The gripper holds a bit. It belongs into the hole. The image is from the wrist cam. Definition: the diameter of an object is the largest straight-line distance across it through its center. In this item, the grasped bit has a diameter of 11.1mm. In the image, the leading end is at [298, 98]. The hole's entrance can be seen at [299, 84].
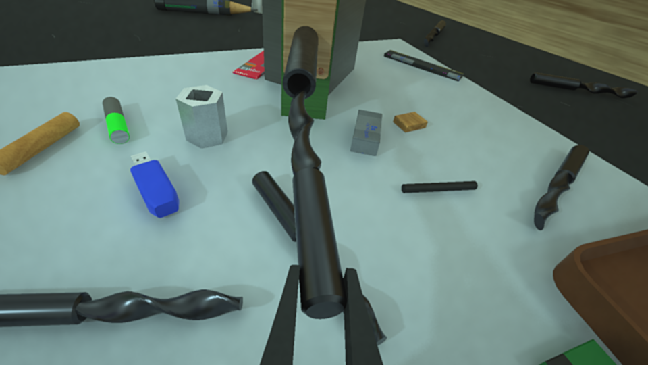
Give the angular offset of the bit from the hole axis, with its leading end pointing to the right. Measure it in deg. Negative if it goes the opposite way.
-7
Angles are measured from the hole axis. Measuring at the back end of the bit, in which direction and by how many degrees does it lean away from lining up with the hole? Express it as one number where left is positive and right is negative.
-7°
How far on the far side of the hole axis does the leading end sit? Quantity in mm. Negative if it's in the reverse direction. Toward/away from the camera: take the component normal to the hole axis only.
5.4
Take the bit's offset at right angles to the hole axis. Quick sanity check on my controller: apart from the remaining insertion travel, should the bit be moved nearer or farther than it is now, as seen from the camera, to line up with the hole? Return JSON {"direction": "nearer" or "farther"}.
{"direction": "nearer"}
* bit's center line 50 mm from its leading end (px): [306, 166]
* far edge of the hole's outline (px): [297, 95]
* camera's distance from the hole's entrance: 15.2 cm
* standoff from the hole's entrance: 3.5 mm
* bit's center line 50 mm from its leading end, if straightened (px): [289, 166]
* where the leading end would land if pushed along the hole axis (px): [298, 95]
